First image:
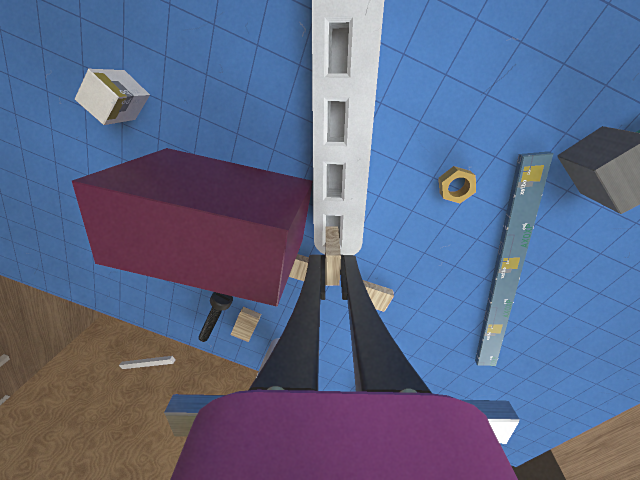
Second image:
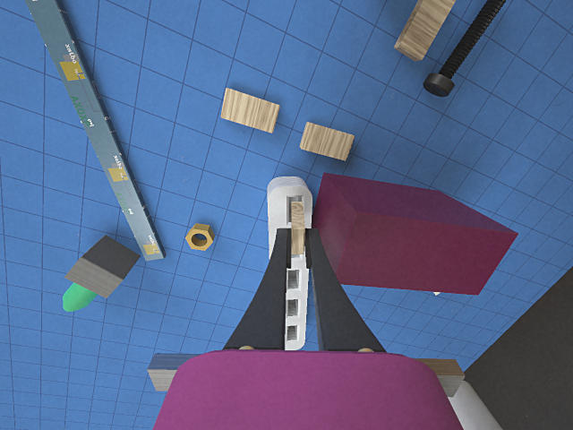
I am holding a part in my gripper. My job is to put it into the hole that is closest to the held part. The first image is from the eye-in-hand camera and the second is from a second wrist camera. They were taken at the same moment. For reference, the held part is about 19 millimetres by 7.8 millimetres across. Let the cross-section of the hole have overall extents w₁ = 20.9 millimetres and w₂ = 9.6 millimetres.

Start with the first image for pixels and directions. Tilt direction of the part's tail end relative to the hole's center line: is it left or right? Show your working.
Tip at (331, 239)
30 mm back along its center line: (332, 264)
If it were straight, that would be at (326, 265)
The difference has a component of 6.0 px right
At about 1.82 px/mm, that's 6.0 / 1.82 = 3.3 mm
Its tail end leans asin(3.3 / 30) = 6° that way, so its tip points left
So: Right

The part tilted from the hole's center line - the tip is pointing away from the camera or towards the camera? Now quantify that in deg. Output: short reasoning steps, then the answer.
Tip at (331, 239)
30 mm back along its center line: (332, 264)
If it were straight, that would be at (326, 265)
The difference has a component of 2.3 px towards the camera
At about 1.49 px/mm, that's 2.3 / 1.49 = 1.5 mm
Its tail end leans asin(1.5 / 30) = 3° that way, so its tip points away from the camera
So: Away, 3 degrees

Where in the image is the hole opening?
(332, 231)

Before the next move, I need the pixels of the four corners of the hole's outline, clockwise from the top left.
(325, 216), (340, 217), (339, 245), (325, 244)

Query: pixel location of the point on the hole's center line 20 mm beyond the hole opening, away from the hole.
(329, 246)

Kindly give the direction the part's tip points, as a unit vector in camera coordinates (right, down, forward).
[0.02, -0.47, 0.88]

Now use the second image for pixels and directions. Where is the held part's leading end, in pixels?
(296, 213)

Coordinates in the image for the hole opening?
(295, 210)

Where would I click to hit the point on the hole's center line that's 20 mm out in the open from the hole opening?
(299, 223)

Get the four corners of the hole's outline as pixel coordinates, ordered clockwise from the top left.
(289, 198), (302, 197), (301, 222), (288, 223)

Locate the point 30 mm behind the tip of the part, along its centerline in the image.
(297, 235)

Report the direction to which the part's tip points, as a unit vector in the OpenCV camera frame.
[0.02, -0.47, 0.88]

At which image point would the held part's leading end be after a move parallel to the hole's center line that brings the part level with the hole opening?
(295, 208)

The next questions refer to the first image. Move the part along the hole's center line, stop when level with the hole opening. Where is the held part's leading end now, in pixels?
(332, 233)

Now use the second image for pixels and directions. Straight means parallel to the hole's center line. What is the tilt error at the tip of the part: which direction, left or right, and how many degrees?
Right, 7°

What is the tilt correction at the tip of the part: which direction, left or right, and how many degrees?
Left, 7°
